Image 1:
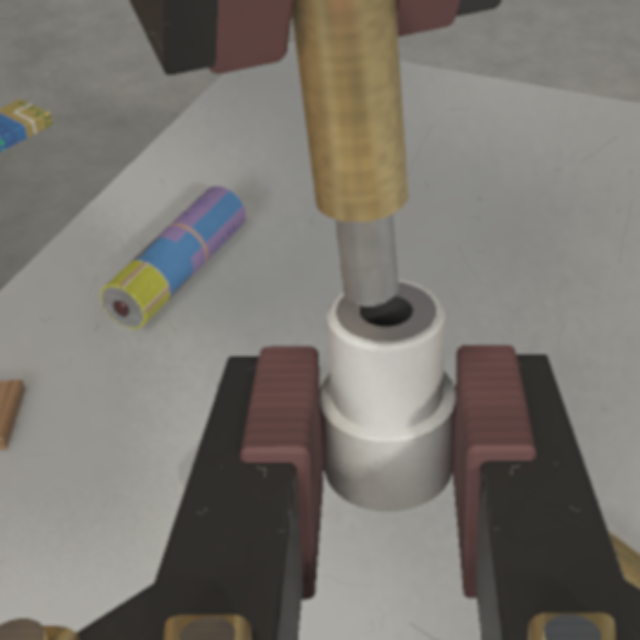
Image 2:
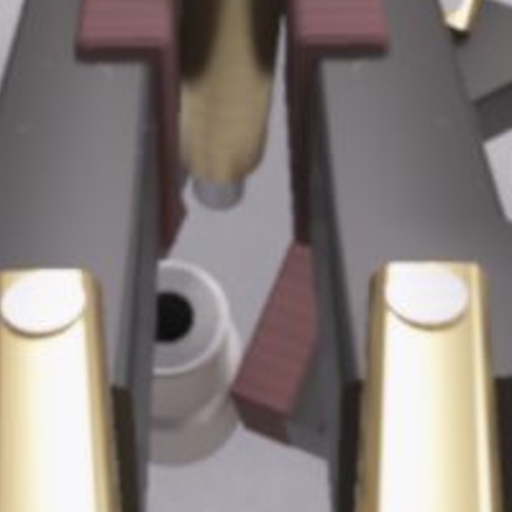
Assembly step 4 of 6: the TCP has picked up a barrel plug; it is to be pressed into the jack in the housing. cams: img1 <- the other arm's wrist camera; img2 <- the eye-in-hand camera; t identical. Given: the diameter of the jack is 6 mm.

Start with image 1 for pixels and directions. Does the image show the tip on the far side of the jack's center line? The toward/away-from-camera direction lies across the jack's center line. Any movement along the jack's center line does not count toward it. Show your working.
Image 1: tip at x=371, y=294, jack at x=386, y=310
Image 2: tip at x=218, y=190, jack at x=166, y=317
Let g be the gap along the axis, d the offset away from image 1's camera, and s the offset to the right in image 1
s ≈ -1.5 mm
In image 1 it looks 1.6 mm out along the axis: 0.8 g + 0.6 d = 1.6
In image 2 it looks 12.1 mm out along the axis: 0.39 g - 0.8 d + 0.45 s = 12.1
Solving: g = 10.2 mm, d = -11.0 mm
So: No
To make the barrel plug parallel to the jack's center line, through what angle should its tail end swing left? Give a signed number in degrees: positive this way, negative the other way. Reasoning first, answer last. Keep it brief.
Tip at x=371, y=294
20 mm back along its center line: x=353, y=107
If it were straight, that would be at x=366, y=109
The difference has a component of 13.5 px left
At about 11.44 px/mm, that's 13.5 / 11.44 = 1.2 mm
Its tail end leans asin(1.2 / 20) = 3° that way, so its tip points right
So: -3
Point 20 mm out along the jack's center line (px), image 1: x=383, y=151
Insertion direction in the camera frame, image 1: [0.02, 0.77, 0.64]
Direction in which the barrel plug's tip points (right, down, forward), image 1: [0.08, 0.78, 0.62]
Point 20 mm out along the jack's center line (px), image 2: x=157, y=233
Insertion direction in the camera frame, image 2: [-0.02, 0.57, 0.82]
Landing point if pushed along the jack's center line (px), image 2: x=220, y=234
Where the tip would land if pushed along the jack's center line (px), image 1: x=373, y=374
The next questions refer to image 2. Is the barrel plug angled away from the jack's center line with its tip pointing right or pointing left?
Left
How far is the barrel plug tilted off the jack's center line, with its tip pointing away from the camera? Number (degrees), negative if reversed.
3
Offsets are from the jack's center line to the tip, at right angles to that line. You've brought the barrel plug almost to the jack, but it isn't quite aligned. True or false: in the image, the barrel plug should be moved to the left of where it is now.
True
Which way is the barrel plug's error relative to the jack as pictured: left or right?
Right
